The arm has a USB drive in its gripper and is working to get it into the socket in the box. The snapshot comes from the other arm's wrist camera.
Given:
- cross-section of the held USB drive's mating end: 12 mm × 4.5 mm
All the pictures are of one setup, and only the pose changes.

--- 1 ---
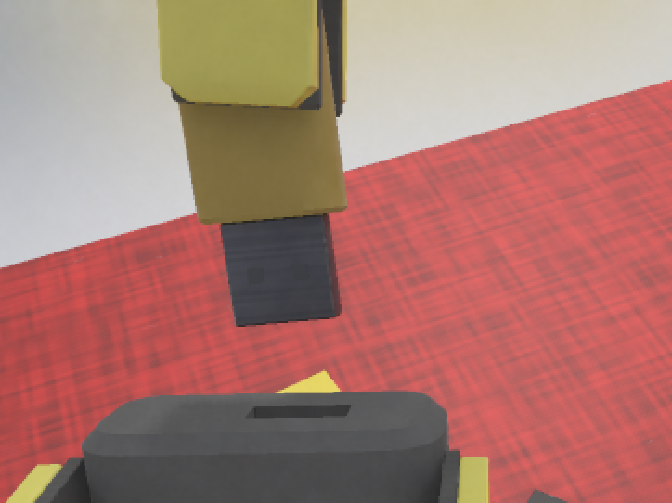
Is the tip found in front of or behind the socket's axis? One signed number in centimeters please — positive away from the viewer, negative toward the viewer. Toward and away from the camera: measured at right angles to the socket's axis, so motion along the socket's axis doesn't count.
0.0

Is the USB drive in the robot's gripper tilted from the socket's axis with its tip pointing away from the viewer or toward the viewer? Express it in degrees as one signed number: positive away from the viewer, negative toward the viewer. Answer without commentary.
-6

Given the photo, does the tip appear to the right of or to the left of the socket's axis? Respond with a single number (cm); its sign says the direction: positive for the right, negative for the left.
0.0
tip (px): (289, 320)
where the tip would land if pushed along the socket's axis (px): (298, 411)

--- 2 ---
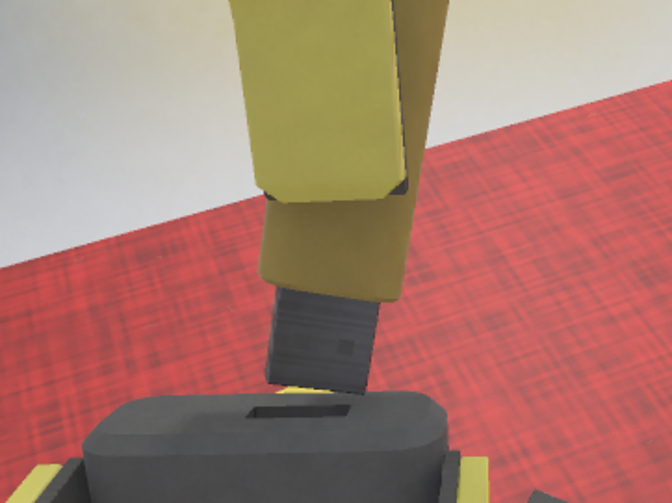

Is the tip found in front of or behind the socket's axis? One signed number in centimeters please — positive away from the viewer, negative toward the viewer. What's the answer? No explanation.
0.0

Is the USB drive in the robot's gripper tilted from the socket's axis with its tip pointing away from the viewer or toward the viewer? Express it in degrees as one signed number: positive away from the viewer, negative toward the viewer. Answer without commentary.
-2

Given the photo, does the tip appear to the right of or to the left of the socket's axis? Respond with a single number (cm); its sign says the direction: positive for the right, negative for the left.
0.2
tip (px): (314, 385)
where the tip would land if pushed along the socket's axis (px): (317, 409)

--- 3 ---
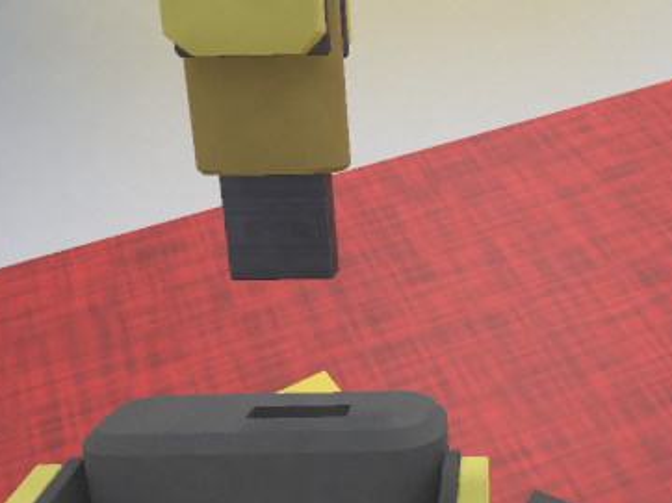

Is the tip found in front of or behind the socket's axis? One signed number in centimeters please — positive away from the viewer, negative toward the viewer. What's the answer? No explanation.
0.0

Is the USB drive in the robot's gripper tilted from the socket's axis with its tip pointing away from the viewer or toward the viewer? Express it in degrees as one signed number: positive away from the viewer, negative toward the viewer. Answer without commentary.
0

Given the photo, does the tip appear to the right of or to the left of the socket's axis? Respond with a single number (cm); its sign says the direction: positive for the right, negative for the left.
0.0
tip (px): (286, 276)
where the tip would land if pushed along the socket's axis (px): (299, 411)

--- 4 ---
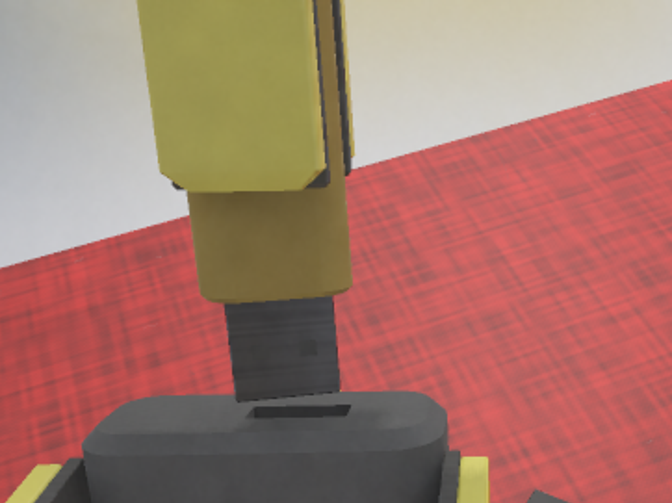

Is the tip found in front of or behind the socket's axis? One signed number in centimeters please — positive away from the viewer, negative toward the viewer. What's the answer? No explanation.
-0.5

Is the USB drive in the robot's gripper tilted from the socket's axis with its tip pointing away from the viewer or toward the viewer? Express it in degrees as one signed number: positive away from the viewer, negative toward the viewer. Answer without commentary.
1

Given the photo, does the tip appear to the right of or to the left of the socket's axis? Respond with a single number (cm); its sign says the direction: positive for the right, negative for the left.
-0.1
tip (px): (287, 392)
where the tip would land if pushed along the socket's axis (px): (291, 423)

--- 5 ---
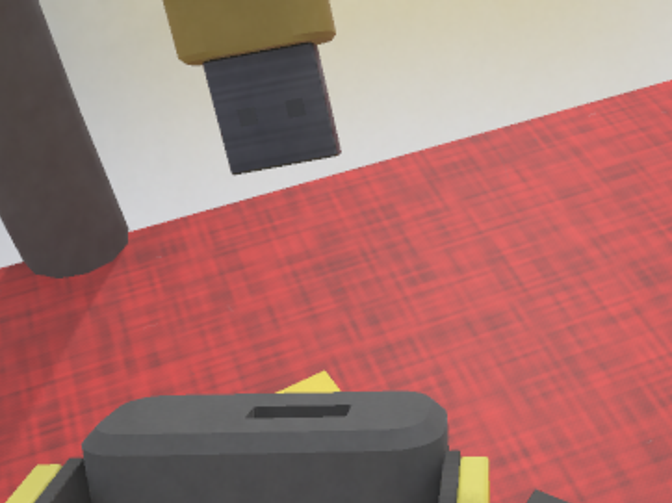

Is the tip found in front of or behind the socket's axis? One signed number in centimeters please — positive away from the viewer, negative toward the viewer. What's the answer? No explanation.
-0.2

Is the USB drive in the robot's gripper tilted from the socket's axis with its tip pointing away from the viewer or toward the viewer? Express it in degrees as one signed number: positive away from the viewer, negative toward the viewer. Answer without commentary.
-2

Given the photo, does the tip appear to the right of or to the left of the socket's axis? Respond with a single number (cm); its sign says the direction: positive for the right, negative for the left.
0.1
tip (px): (287, 164)
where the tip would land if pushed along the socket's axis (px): (310, 414)

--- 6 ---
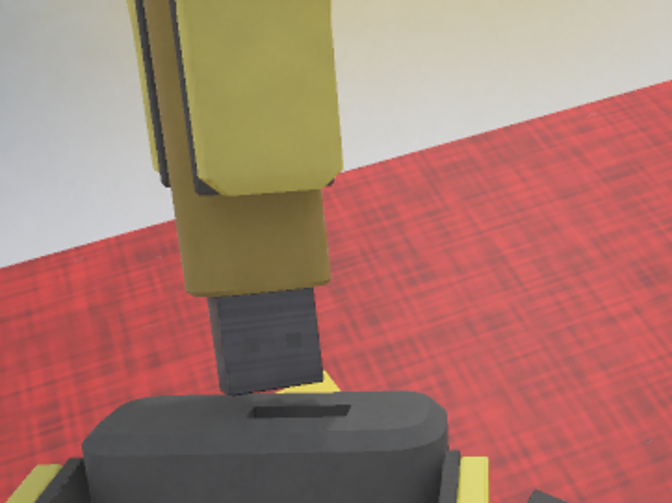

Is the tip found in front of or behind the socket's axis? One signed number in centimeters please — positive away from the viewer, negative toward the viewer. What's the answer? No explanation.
0.2

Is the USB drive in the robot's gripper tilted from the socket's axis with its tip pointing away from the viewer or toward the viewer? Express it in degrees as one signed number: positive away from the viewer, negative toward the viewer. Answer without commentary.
-7

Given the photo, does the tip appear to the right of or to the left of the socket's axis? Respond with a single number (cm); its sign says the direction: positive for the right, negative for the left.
-0.3
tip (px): (272, 387)
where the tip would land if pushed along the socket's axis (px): (275, 408)

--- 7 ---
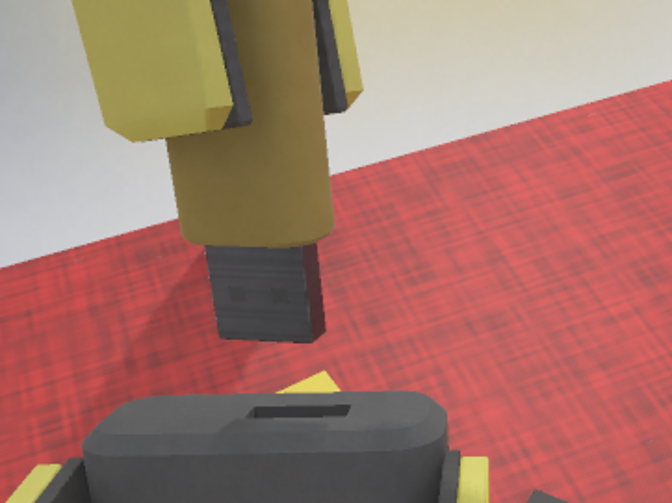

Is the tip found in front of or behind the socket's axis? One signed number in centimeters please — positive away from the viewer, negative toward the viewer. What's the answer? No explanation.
0.0

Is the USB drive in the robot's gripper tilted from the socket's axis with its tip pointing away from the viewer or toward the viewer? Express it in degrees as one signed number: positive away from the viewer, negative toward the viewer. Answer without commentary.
5

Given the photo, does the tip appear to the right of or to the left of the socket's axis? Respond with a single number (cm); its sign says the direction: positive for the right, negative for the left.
-0.2
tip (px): (273, 335)
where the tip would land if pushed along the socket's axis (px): (281, 414)

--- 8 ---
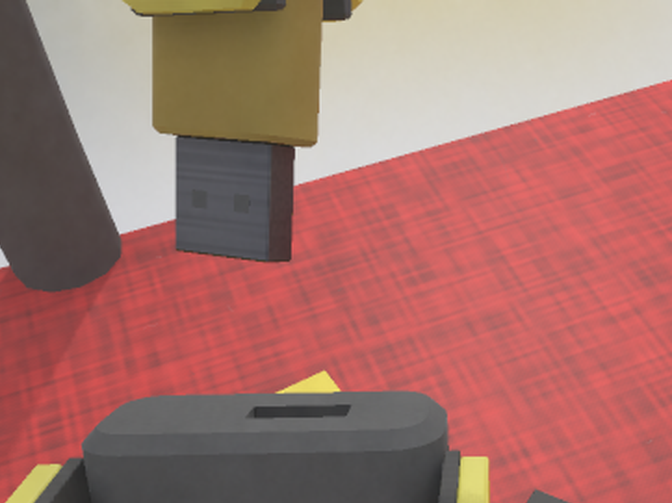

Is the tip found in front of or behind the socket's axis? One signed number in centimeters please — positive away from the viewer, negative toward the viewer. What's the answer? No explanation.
-0.9

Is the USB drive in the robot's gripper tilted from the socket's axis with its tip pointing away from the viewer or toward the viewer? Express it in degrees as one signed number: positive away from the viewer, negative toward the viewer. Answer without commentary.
-4

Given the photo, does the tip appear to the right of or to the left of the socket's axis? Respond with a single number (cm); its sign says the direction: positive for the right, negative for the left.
-0.6
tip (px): (233, 256)
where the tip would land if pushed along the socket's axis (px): (253, 438)
